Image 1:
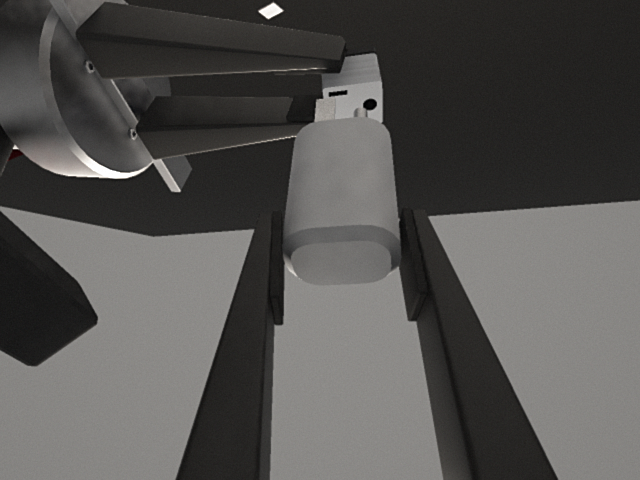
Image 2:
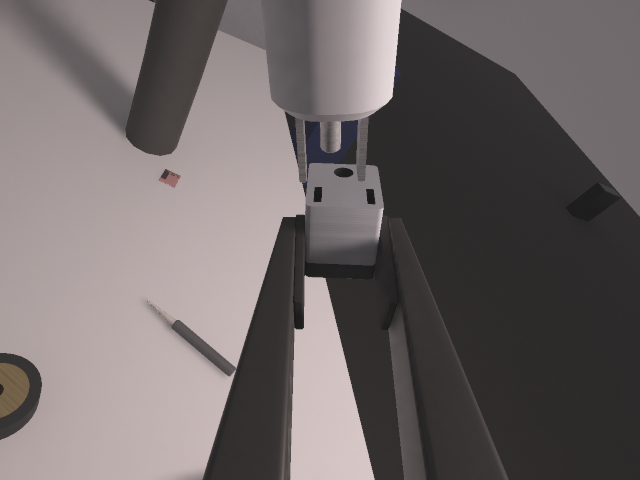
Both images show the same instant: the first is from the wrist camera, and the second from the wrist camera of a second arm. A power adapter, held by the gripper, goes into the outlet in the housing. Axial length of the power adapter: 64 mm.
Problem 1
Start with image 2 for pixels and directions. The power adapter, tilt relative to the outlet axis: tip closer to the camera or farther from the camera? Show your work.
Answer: Tip at (331, 162)
30 mm back along its center line: (330, 22)
If it were straight, that would be at (338, 19)
The difference has a component of 2.6 px closer to the camera
At about 1.23 px/mm, that's 2.6 / 1.23 = 2.1 mm
Its back end leans asin(2.1 / 30) = 4° that way, so its tip points farther from the camera
So: farther
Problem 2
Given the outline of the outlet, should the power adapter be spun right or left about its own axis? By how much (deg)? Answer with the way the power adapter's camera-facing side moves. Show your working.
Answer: Across its tip, its midline runs from (300, 162) to (362, 161)
Matched to the outlet, that would run from (300, 162) to (362, 162)
So it's rolled about 2° right
So: left, 2°
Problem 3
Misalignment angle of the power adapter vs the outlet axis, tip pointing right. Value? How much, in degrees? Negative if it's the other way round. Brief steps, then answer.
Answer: Tip at (331, 162)
30 mm back along its center line: (330, 22)
If it were straight, that would be at (338, 19)
The difference has a component of 8.0 px left
At about 5.38 px/mm, that's 8.0 / 5.38 = 1.5 mm
Its back end leans asin(1.5 / 30) = 3° that way, so its tip points right
So: 3
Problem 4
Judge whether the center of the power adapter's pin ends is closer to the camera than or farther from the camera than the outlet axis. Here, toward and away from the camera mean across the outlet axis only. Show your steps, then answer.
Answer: Image 2: tip at (331, 162), outlet at (343, 184)
Image 1: tip at (343, 114), outlet at (353, 106)
Let g be the gap along the axis, d the offset away from image 2's camera, and s the offset to the right in image 2
s ≈ -3.4 mm
In image 2 it looks 4.8 mm out along the axis: 0.86 g + 0.52 d + 0.01 s = 4.8
In image 1 it looks -3.8 mm across the axis (right is positive): 1.0 d - 0.08 s = -3.8
Solving: g = 8.1 mm, d = -4.1 mm
So: closer
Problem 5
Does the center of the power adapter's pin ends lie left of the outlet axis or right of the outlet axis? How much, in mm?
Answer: left, 3.4 mm
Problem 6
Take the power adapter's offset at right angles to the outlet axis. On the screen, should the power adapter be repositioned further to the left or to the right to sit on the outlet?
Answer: It should be repositioned further to the right.
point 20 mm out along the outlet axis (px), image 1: (358, 143)
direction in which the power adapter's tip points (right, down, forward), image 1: [0.04, -0.78, 0.63]
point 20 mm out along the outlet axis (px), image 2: (349, 106)
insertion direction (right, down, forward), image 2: [-0.03, 0.78, 0.62]
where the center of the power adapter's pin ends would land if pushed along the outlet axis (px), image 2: (329, 192)
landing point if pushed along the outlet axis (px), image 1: (341, 99)
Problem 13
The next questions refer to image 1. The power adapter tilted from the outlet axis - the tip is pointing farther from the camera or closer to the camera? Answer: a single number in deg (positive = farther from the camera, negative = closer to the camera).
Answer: 3
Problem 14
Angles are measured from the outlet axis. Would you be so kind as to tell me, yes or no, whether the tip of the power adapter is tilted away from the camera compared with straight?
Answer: Yes
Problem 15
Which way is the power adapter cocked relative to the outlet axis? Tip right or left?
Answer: right
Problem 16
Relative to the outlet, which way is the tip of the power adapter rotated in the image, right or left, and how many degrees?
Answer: Right, 4 degrees
